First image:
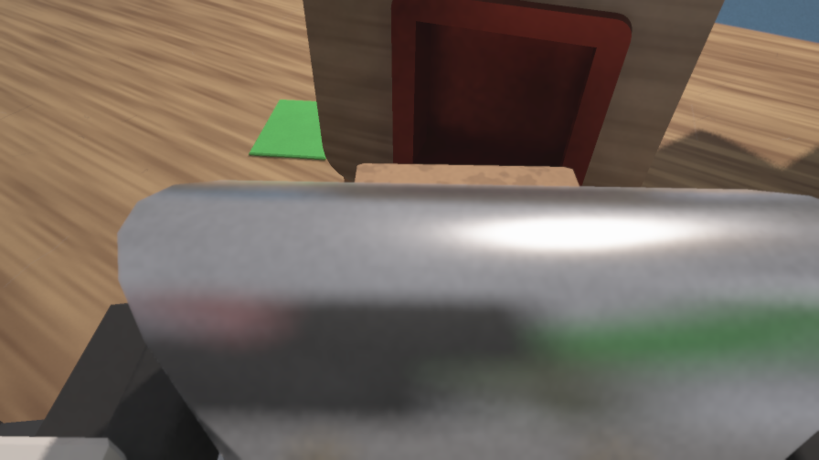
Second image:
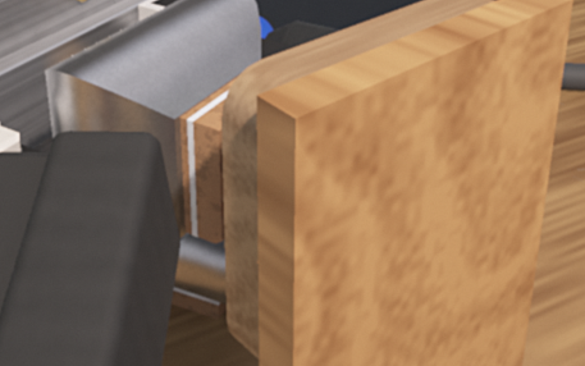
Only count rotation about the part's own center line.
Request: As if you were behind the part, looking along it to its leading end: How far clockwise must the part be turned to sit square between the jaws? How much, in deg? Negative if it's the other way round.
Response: 0
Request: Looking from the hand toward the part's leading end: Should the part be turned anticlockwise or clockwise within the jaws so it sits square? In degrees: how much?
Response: 0 degrees
